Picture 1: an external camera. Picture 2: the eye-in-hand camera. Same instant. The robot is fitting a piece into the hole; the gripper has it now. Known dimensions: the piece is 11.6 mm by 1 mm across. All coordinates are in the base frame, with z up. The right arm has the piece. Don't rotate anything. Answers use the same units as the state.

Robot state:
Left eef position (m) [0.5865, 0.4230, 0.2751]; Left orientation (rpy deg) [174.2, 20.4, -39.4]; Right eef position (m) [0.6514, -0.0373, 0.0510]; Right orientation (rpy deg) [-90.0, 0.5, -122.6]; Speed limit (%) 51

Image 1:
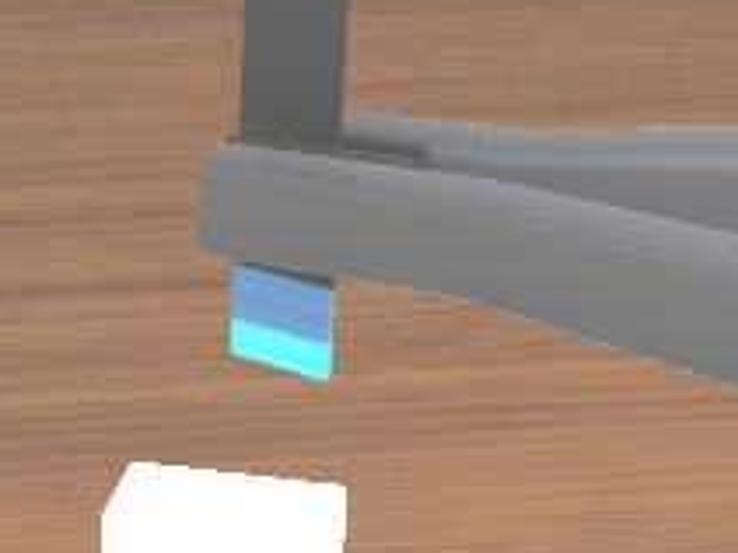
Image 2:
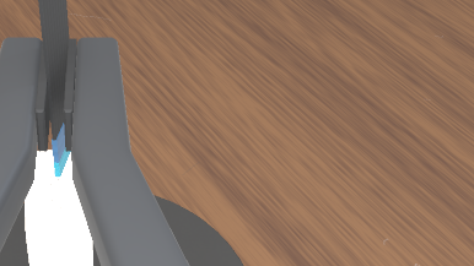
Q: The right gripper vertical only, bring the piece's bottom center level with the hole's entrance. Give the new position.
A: [0.6514, -0.0373, 0.0361]
